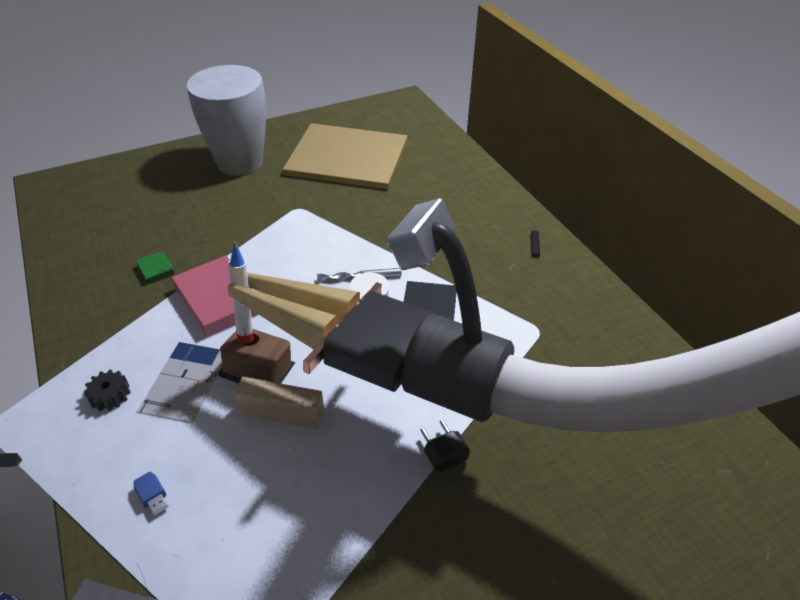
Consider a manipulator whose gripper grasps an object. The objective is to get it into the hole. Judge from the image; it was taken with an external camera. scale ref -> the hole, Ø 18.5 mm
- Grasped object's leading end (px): [245, 339]
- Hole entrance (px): [249, 339]
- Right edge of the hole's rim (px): [259, 338]
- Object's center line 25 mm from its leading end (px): [243, 318]
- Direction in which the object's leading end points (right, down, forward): [-0.06, 0.79, 0.61]
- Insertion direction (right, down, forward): [-0.06, 0.79, 0.61]
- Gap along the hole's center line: 1.6 mm
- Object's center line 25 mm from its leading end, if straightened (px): [243, 318]
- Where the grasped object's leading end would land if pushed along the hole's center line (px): [245, 340]

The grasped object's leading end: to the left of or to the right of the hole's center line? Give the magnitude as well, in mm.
3.6 mm left

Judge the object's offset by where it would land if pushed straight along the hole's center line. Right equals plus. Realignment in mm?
3.6 mm

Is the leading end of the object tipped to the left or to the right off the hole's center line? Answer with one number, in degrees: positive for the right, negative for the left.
0.0
